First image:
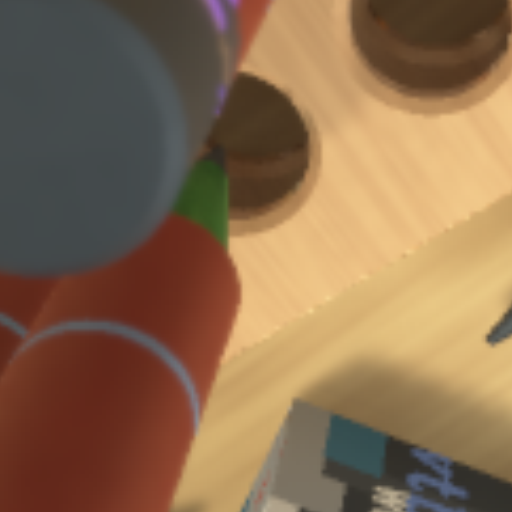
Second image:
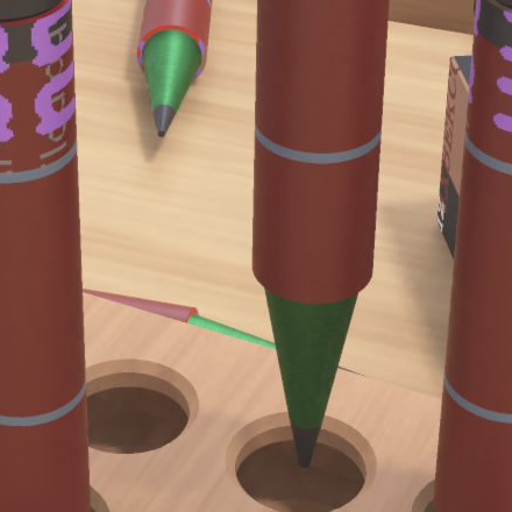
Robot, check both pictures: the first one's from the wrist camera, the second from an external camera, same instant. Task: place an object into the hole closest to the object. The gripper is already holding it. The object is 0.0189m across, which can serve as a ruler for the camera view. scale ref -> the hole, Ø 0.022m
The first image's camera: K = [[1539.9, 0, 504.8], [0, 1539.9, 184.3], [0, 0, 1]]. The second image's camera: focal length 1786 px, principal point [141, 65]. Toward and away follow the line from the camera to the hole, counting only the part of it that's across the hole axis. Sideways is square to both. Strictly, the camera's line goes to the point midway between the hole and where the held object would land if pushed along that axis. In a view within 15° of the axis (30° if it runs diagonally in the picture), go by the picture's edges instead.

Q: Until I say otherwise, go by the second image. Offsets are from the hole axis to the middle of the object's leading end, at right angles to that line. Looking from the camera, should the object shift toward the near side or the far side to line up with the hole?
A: Far side
